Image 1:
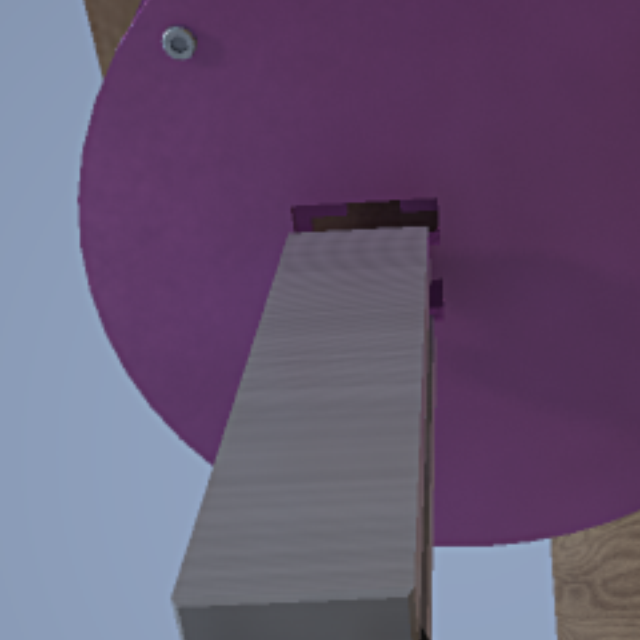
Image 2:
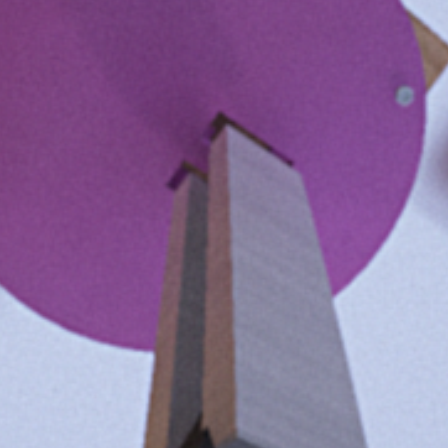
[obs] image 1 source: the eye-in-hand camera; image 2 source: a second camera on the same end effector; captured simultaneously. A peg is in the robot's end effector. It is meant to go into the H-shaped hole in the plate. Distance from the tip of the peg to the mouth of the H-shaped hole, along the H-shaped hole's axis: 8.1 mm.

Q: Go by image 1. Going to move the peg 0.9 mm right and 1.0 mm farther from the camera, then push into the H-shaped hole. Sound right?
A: No. That move goes the wrong way. Tilt the peg's back end 3° right and 8° farther from the camera, pivoting on its tip. Shift the peg 0.9 mm right and 1.0 mm closer to the camera. Then push it straight in.
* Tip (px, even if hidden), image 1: [364, 292]
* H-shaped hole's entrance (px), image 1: [370, 266]
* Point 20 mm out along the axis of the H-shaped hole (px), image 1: [368, 322]
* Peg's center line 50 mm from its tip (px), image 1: [345, 423]
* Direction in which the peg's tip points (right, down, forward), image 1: [-0.01, -0.52, 0.85]
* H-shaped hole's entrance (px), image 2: [230, 174]
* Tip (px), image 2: [237, 182]
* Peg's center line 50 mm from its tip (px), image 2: [243, 283]
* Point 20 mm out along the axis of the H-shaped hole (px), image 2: [236, 196]
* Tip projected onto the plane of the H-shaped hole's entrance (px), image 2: [234, 173]
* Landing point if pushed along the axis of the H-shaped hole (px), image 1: [365, 270]
